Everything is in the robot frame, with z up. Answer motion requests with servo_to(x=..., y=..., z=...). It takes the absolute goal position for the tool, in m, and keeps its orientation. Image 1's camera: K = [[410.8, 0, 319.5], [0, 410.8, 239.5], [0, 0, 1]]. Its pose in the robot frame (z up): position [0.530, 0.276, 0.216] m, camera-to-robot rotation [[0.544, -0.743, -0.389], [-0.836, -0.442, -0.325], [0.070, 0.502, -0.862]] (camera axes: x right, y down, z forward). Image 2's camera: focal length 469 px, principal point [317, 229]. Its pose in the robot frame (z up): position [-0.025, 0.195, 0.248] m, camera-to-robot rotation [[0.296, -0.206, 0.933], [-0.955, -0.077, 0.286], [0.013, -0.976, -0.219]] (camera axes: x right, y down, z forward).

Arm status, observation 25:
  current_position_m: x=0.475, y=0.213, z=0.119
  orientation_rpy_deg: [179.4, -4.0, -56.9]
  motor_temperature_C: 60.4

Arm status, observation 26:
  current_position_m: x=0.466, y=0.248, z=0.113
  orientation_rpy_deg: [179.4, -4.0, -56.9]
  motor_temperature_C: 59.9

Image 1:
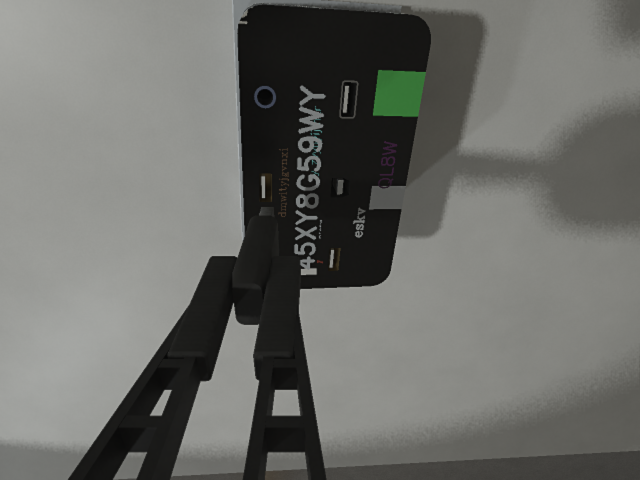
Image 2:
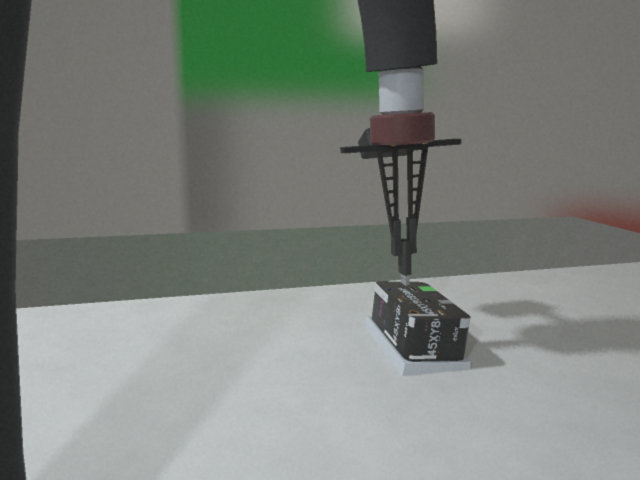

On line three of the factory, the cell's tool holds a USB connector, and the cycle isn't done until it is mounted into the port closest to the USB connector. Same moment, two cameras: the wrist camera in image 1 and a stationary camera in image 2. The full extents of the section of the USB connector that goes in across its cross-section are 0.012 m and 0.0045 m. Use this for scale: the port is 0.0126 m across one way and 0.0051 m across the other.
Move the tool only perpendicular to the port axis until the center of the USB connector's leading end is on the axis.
servo_to(x=0.470, y=0.251, z=0.113)

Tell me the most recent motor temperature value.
59.9 C

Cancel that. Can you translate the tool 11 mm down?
servo_to(x=0.466, y=0.248, z=0.102)
